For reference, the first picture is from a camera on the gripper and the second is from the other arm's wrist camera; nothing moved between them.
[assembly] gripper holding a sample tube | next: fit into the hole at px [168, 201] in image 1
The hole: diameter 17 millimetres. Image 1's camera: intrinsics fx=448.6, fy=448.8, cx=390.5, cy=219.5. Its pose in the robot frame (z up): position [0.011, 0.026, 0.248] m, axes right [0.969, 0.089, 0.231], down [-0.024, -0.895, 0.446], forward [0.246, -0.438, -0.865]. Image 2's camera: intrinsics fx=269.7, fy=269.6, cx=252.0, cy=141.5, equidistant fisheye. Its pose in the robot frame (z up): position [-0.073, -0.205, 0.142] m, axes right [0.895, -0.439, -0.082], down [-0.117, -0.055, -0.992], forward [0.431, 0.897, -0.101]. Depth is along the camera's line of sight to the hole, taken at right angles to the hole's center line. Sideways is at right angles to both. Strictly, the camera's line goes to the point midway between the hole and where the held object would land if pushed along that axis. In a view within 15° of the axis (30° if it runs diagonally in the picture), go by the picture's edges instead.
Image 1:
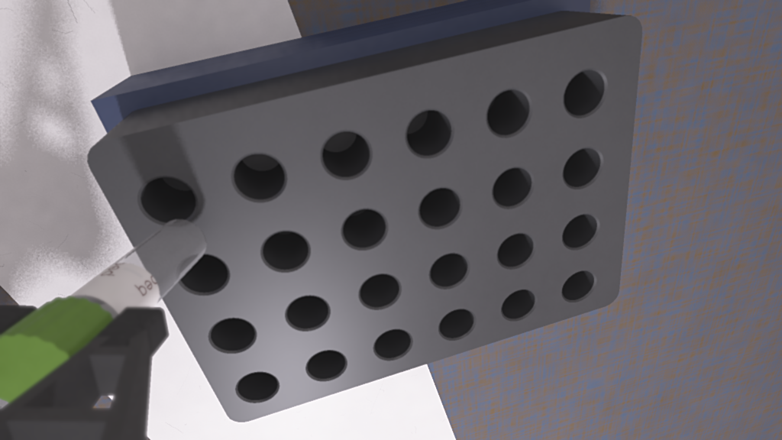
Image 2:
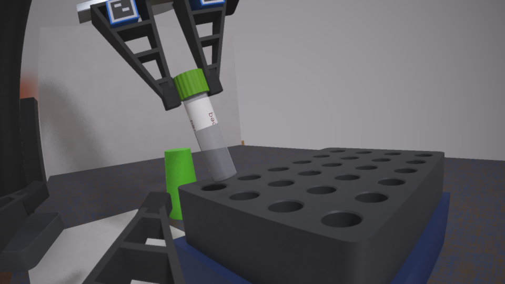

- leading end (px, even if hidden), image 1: (184, 239)
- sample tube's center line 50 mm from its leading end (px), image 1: (89, 324)
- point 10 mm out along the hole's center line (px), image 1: (162, 214)
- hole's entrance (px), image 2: (213, 186)
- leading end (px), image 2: (225, 178)
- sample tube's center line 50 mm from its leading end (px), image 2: (196, 101)
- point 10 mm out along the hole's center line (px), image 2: (211, 172)
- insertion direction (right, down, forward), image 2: [0.08, 0.99, 0.10]
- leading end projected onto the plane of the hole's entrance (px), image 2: (226, 189)
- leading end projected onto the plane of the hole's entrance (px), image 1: (187, 230)
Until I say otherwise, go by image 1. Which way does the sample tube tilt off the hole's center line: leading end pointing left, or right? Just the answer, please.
right
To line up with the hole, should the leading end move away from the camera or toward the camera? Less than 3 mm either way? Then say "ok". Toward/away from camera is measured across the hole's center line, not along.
toward
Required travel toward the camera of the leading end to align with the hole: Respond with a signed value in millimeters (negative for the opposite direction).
7.9
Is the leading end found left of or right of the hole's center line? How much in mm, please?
right, 9.0 mm
